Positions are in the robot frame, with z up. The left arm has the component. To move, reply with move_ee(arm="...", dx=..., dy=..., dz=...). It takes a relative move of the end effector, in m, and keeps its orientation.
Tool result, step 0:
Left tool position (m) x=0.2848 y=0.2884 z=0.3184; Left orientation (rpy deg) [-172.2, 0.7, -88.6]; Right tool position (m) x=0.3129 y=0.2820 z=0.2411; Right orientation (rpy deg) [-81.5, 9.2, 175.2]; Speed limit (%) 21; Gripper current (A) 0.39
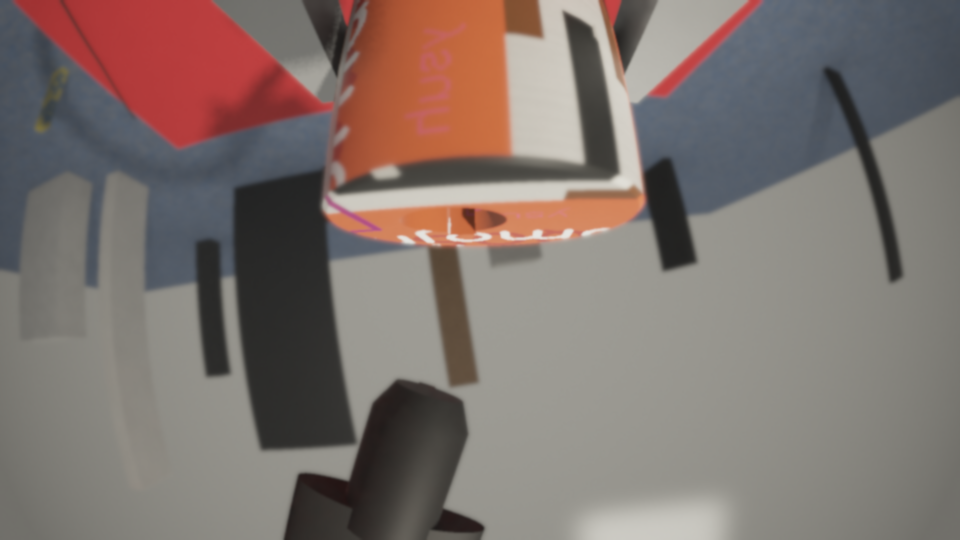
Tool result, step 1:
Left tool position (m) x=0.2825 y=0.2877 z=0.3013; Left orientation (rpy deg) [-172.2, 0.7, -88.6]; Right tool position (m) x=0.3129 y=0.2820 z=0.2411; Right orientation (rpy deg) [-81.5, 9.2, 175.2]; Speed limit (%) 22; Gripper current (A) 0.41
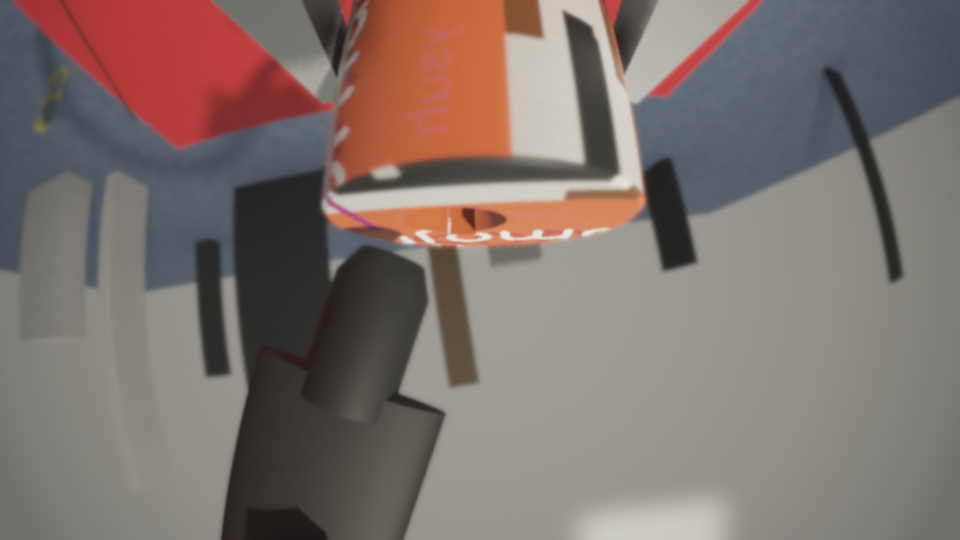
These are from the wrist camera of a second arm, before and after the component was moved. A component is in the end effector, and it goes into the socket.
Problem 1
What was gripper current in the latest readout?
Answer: 0.41 A
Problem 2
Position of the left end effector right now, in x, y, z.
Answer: x=0.2825 y=0.2877 z=0.3013
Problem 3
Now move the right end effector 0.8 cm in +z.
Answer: move_ee(arm="right", dx=0.0000, dy=0.0000, dz=0.0080)
